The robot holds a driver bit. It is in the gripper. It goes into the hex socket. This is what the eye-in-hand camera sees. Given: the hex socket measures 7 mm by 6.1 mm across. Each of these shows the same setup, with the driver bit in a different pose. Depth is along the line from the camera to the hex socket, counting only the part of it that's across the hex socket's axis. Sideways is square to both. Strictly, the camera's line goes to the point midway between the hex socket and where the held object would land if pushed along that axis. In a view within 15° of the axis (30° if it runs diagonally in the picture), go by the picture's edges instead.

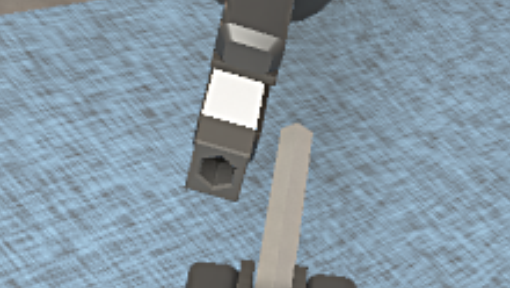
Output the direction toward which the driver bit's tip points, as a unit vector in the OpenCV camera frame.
[0.05, -0.73, 0.68]
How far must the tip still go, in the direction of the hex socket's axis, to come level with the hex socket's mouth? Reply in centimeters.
0.1 cm

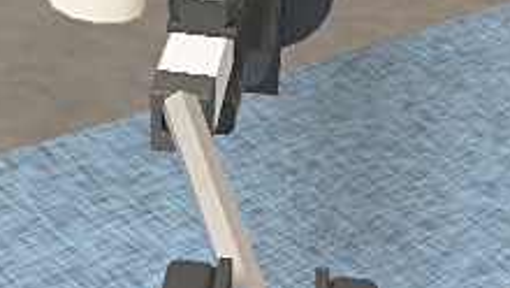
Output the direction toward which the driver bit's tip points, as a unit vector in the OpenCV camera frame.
[-0.32, -0.81, 0.49]
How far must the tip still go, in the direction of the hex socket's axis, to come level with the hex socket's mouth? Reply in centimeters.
0.1 cm

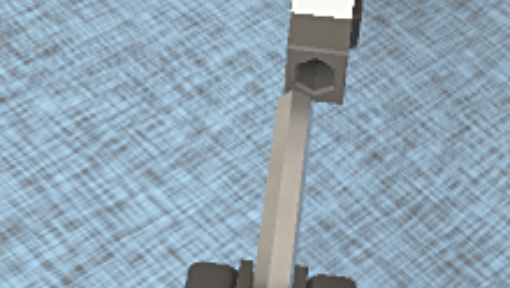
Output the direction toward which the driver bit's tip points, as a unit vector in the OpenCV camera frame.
[0.06, -0.84, 0.54]
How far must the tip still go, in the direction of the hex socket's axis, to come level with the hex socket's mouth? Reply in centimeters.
0.0 cm

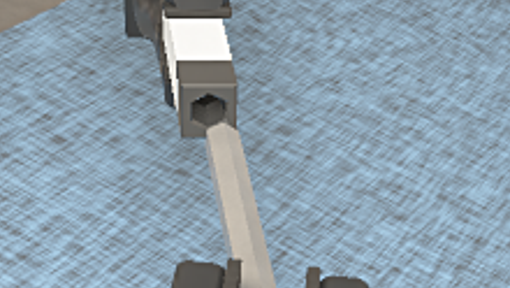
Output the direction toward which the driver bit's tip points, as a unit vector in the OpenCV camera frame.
[-0.21, -0.72, 0.66]
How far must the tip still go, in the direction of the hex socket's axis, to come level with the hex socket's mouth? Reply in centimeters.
1.0 cm

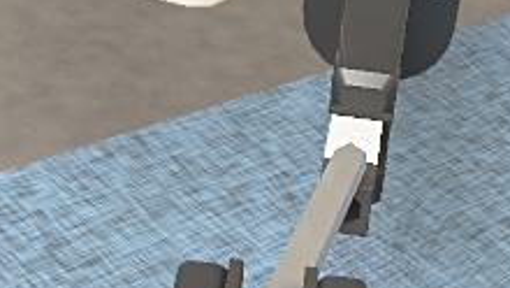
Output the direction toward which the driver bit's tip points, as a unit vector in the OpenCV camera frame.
[0.23, -0.66, 0.72]
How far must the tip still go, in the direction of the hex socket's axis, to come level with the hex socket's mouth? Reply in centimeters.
0.2 cm
